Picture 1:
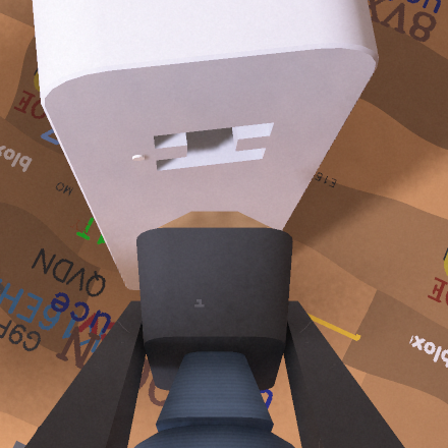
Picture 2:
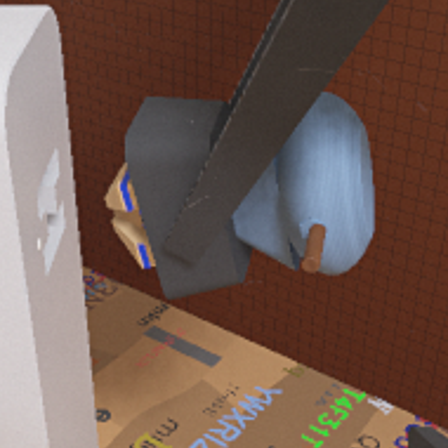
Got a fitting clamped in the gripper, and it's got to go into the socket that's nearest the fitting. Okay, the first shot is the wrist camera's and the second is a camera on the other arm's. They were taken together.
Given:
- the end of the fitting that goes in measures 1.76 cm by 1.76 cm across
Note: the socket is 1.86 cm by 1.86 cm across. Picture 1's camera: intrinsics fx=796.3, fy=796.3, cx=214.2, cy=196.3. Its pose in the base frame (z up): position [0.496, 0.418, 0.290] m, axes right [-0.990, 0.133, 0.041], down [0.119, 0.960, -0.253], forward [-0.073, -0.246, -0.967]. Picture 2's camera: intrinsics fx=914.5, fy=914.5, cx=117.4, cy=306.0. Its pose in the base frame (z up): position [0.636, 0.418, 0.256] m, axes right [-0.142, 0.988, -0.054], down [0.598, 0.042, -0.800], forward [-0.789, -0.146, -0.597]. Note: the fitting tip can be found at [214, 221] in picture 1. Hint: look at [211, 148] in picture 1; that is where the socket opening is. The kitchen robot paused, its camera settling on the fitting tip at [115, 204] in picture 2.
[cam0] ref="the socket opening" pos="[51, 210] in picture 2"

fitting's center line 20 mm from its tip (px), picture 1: [214, 345]
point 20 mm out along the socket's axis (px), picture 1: [228, 267]
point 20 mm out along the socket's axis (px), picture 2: [153, 213]
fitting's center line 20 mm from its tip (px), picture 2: [217, 195]
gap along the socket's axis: 12.9 mm
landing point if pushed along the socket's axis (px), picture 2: [49, 202]
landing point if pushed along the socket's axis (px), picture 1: [204, 144]
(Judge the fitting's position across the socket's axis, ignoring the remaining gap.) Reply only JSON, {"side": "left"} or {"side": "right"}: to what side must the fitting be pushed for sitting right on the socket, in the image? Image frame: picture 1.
{"side": "right"}
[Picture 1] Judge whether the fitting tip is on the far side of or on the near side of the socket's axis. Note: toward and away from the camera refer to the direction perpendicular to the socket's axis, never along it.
near side
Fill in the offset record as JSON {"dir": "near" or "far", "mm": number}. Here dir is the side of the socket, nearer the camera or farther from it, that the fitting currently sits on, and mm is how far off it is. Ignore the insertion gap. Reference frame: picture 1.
{"dir": "near", "mm": 2.8}
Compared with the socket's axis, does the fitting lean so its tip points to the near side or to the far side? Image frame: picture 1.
far side
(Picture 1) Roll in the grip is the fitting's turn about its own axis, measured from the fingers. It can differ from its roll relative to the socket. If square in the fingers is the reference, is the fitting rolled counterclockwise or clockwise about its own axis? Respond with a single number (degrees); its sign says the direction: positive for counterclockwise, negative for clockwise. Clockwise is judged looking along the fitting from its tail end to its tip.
0
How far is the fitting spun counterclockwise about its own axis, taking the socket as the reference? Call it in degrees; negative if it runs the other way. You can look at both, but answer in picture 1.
2
